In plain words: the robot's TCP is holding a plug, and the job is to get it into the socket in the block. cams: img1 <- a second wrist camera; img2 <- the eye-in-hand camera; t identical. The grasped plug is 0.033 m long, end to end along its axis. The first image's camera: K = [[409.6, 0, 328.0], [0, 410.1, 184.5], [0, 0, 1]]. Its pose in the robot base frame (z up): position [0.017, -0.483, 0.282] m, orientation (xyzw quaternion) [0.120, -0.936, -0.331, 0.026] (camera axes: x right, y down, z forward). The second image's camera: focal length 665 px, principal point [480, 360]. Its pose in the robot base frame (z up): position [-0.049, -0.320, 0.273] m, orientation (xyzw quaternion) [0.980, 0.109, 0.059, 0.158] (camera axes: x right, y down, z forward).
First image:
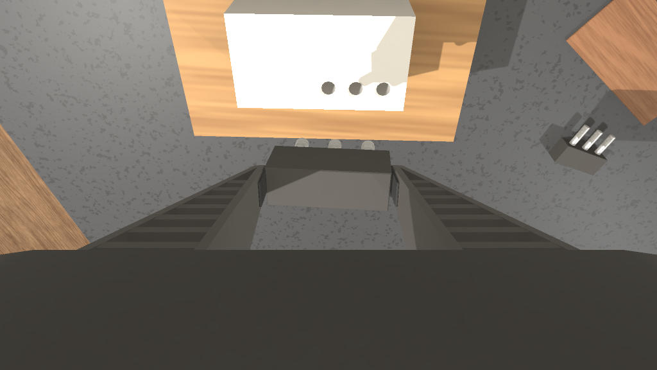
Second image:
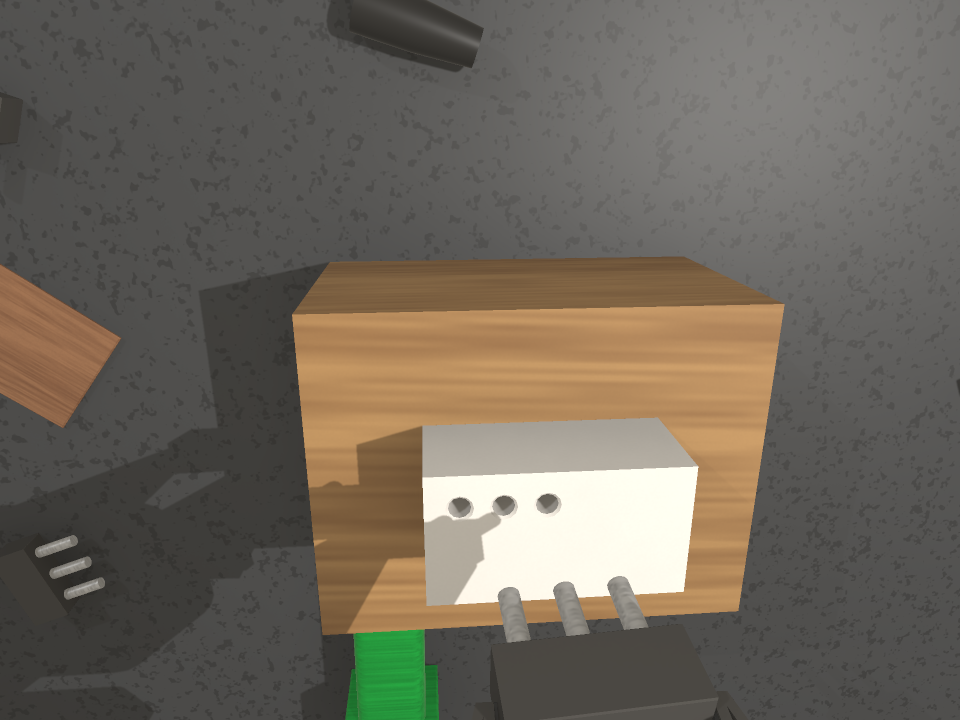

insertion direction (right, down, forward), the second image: [-0.08, -0.32, 0.94]
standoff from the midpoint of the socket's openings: 39.4 mm
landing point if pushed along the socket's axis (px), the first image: [336, 95]
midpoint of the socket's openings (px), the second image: [503, 507]
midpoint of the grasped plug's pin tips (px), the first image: [335, 145]
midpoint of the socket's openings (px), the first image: [355, 89]
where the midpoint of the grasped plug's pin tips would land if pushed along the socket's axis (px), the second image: [534, 495]

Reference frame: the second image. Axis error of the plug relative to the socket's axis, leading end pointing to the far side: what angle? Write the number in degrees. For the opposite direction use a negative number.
-10

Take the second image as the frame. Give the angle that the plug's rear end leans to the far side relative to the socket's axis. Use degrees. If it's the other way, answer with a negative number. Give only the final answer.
10

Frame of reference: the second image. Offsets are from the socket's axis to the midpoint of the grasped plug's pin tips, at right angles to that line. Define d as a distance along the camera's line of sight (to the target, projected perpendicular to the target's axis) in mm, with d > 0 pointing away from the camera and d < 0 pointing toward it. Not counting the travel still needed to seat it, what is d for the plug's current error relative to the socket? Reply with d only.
-1.2
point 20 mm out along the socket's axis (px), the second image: [513, 551]

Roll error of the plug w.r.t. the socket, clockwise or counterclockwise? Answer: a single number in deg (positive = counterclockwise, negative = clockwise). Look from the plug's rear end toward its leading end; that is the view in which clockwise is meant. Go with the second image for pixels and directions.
0
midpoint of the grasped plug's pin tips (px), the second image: [563, 589]
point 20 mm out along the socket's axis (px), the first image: [357, 111]

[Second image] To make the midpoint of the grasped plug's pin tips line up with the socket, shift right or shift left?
left
